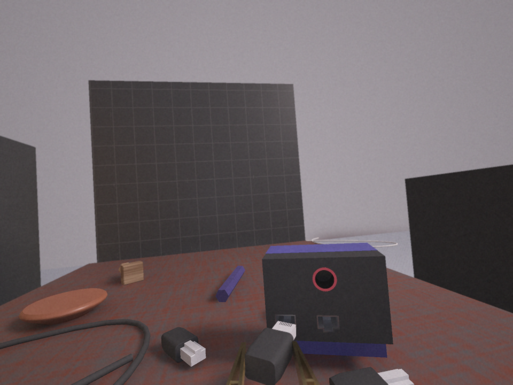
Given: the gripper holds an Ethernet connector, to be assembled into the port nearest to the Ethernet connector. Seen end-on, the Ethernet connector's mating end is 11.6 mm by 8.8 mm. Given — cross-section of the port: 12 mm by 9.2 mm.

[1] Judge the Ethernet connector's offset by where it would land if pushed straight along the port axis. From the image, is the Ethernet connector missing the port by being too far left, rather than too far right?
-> No

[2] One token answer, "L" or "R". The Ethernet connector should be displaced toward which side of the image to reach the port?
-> L

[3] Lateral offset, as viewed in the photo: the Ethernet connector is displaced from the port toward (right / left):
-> Right

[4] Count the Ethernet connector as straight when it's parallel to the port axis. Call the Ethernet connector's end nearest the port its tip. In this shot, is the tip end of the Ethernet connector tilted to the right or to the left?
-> It's tilted to the right.

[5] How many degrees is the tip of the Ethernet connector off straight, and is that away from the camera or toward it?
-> 3°, toward the camera
